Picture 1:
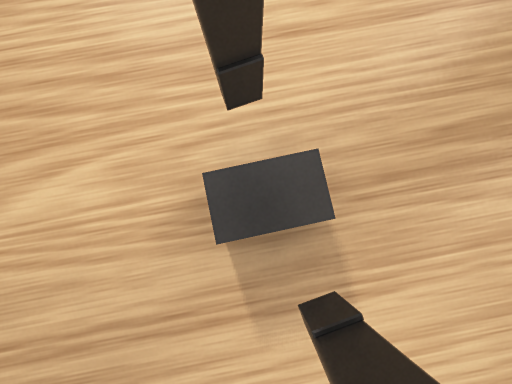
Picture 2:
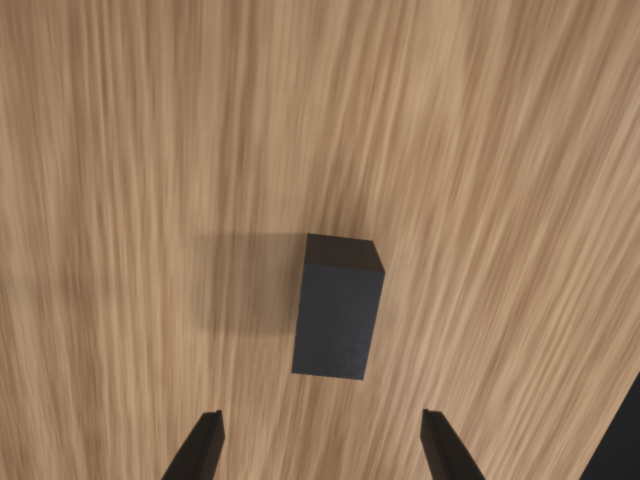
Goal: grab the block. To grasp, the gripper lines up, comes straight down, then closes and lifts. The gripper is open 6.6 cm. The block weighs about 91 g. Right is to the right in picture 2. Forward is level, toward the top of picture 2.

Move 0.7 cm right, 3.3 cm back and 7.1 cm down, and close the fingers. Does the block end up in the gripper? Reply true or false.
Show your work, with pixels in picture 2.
Open fingertips: (274, 362) and (393, 362)
Their height above the table: 3.0 cm
Way in: clear.
The fingers overlap it by 1.3 cm from their tips.
Width at the pads: 3.8 cm
Once gripped, the pads press on it head-on.
Weight: about 91 g
Center of mass: (334, 303), 3.0 cm horizontally from the middle of where it's gripped
The pads can hold that.
Answer: true

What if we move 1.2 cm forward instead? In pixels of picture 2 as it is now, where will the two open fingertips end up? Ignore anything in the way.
(220, 394) and (424, 393)

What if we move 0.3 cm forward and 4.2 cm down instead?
(247, 340) and (396, 339)

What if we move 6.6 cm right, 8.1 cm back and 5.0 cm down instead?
(382, 461) and (503, 461)
